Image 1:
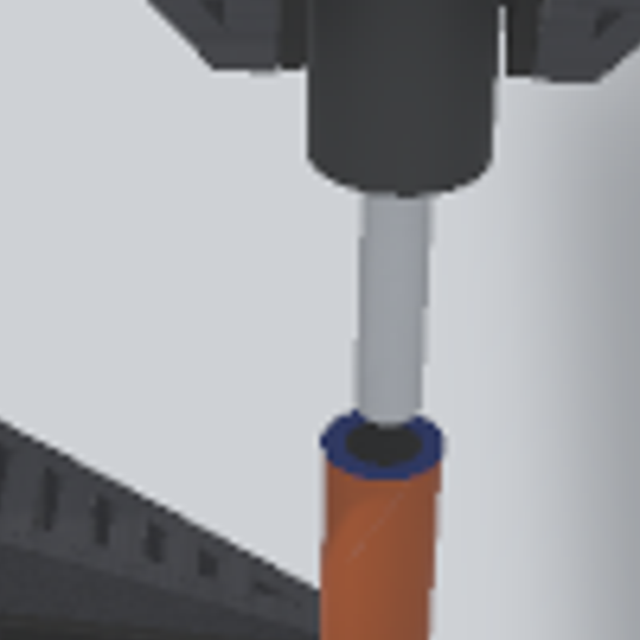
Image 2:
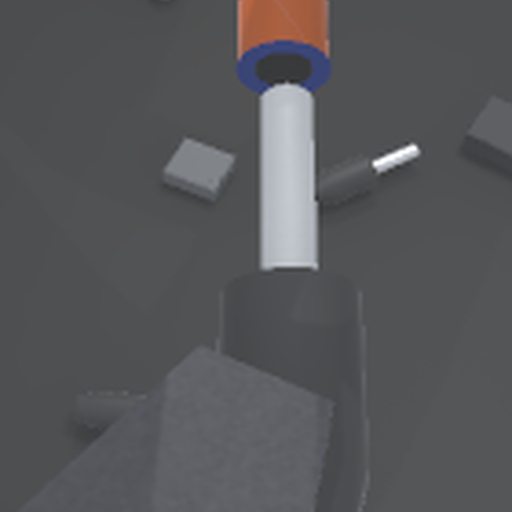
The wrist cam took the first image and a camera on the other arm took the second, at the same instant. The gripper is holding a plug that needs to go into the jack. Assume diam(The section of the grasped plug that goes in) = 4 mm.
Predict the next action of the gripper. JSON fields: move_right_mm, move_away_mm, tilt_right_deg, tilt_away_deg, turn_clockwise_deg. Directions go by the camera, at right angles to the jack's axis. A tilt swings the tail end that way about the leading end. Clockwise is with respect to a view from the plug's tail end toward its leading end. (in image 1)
{"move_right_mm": -0.2, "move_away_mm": -0.2, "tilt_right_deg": 0, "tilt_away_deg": 0, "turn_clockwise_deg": 0}
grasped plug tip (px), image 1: [387, 412]
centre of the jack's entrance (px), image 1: [383, 443]
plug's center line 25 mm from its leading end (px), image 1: [403, 39]
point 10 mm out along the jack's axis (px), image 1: [389, 305]
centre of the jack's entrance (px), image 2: [283, 69]
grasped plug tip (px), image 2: [286, 93]
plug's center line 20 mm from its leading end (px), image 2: [290, 324]
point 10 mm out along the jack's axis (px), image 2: [285, 176]
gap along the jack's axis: 2.2 mm
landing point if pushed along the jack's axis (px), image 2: [286, 70]
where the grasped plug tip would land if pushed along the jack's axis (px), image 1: [386, 441]
